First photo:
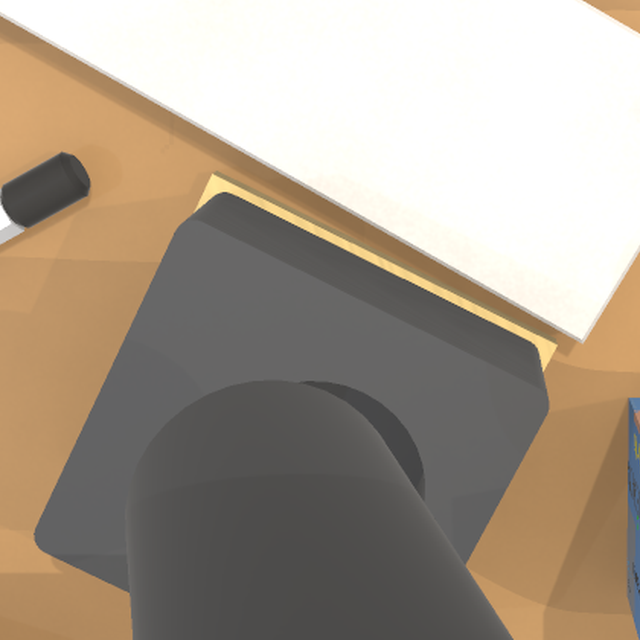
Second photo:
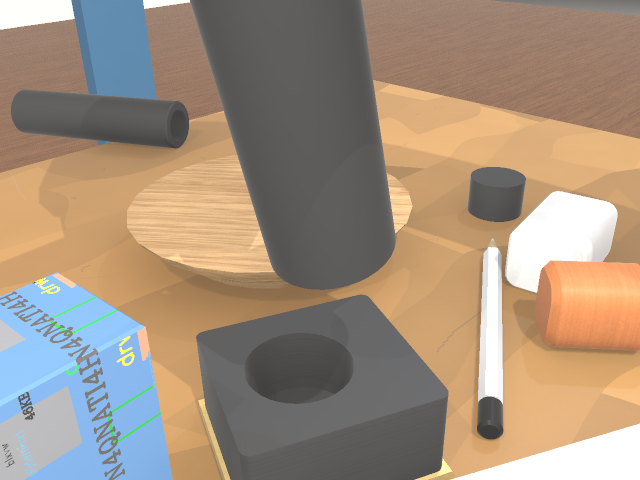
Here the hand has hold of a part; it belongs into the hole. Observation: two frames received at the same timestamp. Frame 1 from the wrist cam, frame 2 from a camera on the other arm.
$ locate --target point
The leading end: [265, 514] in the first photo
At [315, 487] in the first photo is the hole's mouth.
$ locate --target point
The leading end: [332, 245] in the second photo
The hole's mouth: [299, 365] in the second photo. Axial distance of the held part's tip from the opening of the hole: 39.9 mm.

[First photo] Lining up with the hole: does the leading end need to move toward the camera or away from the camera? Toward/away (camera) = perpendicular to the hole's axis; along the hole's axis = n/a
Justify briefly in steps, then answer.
The first photo: leading end at [265, 514], hole at [315, 487]
The second photo: leading end at [332, 245], hole at [299, 365]
Let g be the gap along the axis, d the offset away from the first photo's camera, and s the offset to the right in the first photo
s ≈ -4.6 mm
In the first photo it looks 4.1 mm out along the axis: 0.35 g + 0.94 d + 0.03 s = 4.1
In the second photo it looks 26.6 mm out along the axis: 0.78 g + 0.56 d - 0.28 s = 26.6
Solving: g = 39.9 mm, d = -10.3 mm
Answer: Away
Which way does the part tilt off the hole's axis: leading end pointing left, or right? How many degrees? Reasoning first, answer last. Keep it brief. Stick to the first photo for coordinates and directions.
Leading end at [265, 514]
20 mm back along its center line: [291, 589]
If it were straight, that would be at [237, 591]
The difference has a component of 50.9 px right
At about 10.89 px/mm, that's 50.9 / 10.89 = 4.7 mm
Its tail end leans asin(4.7 / 20) = 14° that way, so its leading end points left
Answer: Left, 14 degrees
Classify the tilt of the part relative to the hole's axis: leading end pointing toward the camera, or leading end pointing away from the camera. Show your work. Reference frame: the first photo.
Leading end at [265, 514]
20 mm back along its center line: [291, 589]
If it were straight, that would be at [237, 591]
The difference has a component of 15.9 px toward the camera
At about 10.15 px/mm, that's 15.9 / 10.15 = 1.6 mm
Its tail end leans asin(1.6 / 20) = 5° that way, so its leading end points away from the camera
Answer: Away
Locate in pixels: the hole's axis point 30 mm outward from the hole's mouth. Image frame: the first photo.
[289, 576]
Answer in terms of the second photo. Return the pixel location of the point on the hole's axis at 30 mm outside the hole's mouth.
[294, 268]
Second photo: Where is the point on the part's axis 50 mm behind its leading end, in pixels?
[284, 35]
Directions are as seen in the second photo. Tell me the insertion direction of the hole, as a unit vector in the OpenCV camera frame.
[0.02, 0.88, 0.47]
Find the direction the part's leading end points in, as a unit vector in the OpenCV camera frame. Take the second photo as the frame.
[0.18, 0.77, 0.62]
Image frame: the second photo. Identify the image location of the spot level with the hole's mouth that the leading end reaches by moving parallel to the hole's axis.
[333, 381]
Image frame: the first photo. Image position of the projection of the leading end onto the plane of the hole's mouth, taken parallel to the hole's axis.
[305, 406]
